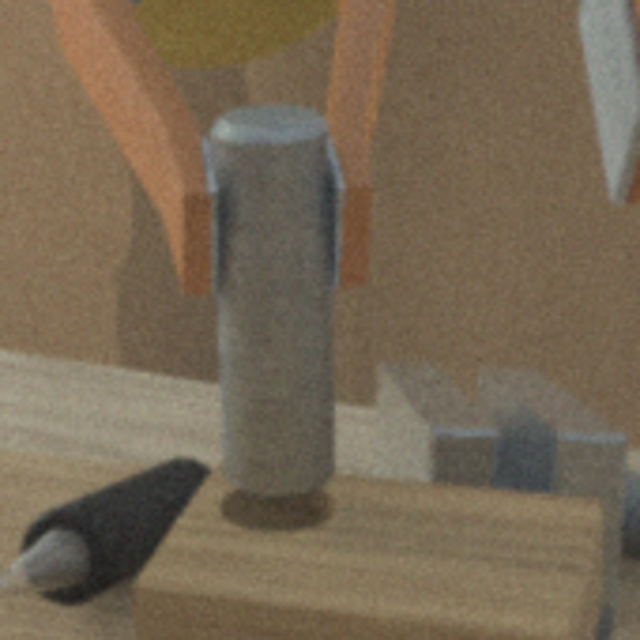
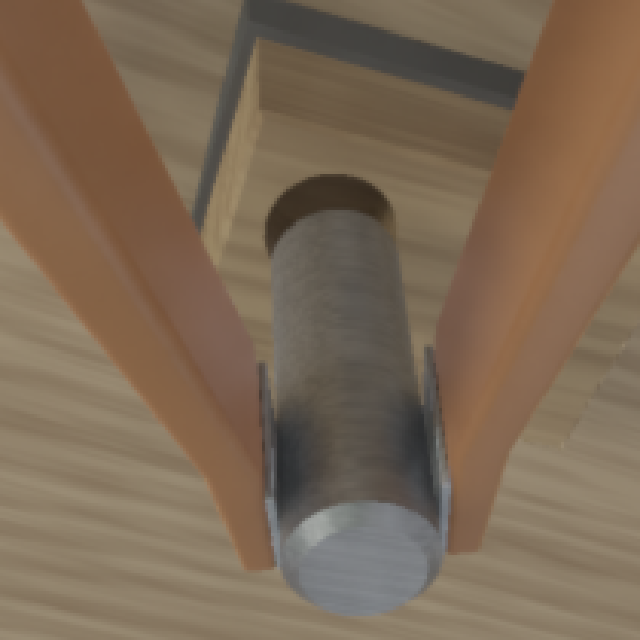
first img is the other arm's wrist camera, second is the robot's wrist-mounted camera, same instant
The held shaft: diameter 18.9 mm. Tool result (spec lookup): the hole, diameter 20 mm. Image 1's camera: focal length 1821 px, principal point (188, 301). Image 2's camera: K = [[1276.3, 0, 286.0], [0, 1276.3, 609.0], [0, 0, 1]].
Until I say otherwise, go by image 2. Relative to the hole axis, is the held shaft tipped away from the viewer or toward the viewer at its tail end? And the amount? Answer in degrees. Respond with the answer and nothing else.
Toward, 1°
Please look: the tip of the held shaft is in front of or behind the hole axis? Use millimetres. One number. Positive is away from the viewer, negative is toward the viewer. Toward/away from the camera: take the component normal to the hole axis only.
1.1
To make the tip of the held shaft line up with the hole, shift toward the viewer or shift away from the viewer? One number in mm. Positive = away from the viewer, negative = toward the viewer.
-1.1
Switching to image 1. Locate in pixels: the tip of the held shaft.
(279, 482)
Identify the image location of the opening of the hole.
(278, 506)
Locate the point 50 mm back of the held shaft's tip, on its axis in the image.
(271, 199)
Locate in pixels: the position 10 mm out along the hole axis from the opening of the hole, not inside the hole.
(276, 453)
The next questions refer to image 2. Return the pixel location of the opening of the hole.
(330, 234)
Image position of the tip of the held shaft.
(334, 259)
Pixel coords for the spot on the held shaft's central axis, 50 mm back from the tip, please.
(355, 491)
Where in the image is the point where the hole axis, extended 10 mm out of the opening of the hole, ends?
(334, 272)
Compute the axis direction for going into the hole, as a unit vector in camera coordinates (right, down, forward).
[-0.03, -0.75, 0.66]
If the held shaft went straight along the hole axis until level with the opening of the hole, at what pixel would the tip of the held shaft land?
(332, 240)
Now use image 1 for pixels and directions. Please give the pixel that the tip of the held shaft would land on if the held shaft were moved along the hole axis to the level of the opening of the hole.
(280, 508)
